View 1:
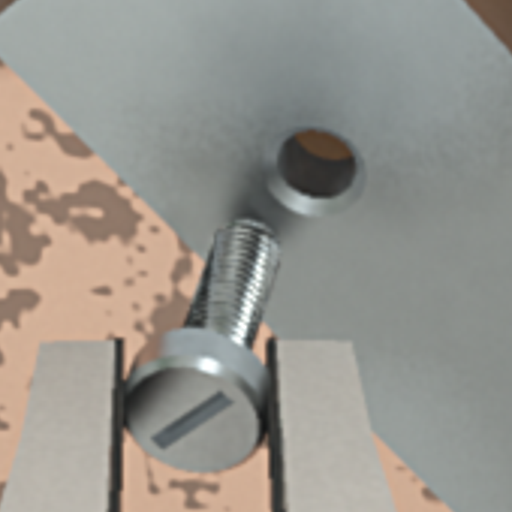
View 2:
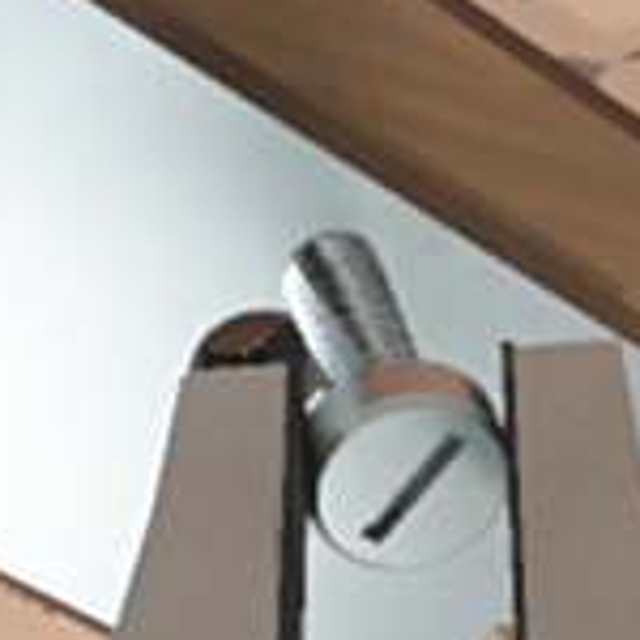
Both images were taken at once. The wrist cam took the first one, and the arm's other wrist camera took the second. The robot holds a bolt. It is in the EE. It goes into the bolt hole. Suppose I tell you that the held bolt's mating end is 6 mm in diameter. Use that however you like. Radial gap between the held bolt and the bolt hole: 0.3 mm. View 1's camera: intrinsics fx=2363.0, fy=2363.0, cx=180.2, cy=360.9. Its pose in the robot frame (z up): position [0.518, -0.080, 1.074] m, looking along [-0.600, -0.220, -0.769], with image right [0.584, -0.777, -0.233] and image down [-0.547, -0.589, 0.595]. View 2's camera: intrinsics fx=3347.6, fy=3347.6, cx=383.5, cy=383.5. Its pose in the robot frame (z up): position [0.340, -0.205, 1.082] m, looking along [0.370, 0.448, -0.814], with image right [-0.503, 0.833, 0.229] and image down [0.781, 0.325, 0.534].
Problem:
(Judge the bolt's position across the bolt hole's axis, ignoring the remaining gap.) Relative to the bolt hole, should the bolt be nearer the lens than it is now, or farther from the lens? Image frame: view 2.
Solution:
Farther

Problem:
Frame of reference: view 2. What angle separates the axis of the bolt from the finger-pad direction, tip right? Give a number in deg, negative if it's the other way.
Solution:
-12

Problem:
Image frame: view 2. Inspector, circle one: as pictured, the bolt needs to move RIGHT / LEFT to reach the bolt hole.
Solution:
Left

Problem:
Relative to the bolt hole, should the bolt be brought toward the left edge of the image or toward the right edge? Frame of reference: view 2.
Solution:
It should be brought toward the left edge.

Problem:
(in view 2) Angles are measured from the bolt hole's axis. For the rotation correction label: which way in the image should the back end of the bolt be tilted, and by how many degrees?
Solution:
Right, 2°

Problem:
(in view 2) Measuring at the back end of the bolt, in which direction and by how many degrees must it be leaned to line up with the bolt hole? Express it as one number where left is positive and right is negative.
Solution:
-2°

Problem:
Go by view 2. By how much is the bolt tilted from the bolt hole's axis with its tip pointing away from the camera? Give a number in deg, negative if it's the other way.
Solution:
1

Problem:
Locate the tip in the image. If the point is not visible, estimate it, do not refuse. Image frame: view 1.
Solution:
[247, 247]

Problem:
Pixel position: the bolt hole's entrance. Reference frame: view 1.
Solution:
[314, 171]

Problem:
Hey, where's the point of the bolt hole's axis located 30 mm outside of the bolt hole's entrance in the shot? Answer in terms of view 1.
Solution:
[234, 396]

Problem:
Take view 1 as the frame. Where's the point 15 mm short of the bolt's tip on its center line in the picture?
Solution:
[211, 357]

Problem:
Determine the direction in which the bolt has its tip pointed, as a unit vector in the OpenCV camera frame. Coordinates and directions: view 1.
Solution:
[0.20, -0.60, 0.77]

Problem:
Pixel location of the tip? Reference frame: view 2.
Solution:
[332, 270]

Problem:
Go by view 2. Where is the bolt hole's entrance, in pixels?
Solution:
[257, 369]

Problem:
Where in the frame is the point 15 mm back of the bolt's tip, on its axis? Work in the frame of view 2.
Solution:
[383, 408]

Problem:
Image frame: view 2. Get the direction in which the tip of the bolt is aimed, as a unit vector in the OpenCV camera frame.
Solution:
[-0.20, -0.53, 0.82]

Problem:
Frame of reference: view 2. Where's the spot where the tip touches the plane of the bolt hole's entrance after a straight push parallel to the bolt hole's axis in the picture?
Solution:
[325, 254]

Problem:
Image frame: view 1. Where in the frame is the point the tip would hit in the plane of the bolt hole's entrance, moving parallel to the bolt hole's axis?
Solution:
[251, 234]

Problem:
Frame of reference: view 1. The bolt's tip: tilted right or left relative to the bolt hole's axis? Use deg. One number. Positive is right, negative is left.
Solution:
-2

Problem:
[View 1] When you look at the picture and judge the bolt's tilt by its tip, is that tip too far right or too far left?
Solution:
The tip is too far left.
